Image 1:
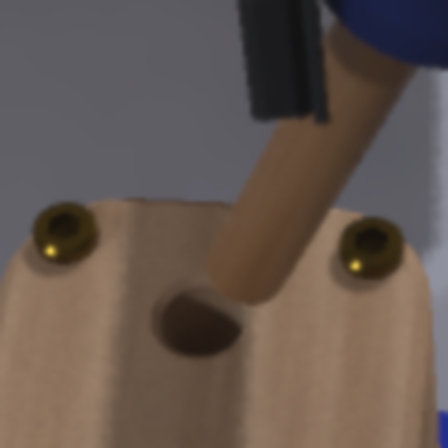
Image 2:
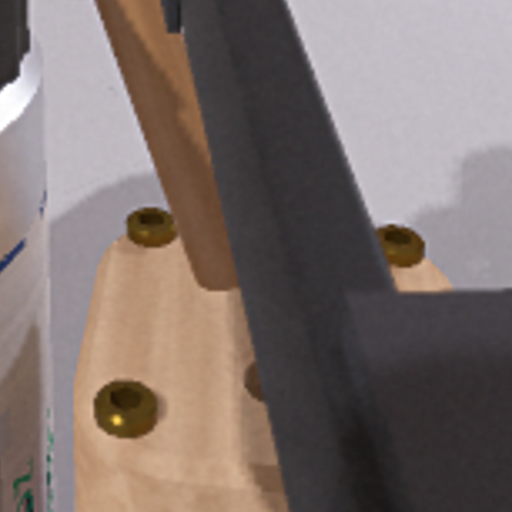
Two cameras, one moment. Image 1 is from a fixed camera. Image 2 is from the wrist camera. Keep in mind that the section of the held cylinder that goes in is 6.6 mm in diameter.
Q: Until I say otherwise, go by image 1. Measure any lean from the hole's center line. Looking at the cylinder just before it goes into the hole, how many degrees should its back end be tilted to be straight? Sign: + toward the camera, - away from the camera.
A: -12°
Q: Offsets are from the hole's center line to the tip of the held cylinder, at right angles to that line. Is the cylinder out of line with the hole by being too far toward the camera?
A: Yes
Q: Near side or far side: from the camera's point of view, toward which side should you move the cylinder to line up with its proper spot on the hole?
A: Far side
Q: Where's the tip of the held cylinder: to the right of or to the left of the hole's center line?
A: Right
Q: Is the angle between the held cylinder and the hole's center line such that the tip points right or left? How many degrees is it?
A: Left, 17°
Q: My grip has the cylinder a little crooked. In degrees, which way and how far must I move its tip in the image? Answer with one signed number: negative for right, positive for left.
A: -17°
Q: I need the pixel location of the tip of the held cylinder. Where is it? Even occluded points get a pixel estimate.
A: (245, 270)
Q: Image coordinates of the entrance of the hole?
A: (201, 316)
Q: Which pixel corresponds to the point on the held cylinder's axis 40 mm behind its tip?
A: (386, 25)
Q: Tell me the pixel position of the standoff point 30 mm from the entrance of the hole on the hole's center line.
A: (157, 97)
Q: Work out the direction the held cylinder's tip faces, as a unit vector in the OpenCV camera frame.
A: [-0.29, 0.38, 0.88]
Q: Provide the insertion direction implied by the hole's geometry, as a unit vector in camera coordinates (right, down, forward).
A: [0.05, 0.53, 0.85]
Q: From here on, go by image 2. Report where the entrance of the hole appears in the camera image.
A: (282, 375)
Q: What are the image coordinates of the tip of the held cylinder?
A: (231, 275)
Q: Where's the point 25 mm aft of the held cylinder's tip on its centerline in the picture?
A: (140, 24)
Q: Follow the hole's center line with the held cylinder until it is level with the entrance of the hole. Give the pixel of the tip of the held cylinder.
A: (230, 362)
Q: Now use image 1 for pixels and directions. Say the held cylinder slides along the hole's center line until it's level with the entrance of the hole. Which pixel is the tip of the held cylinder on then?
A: (255, 331)
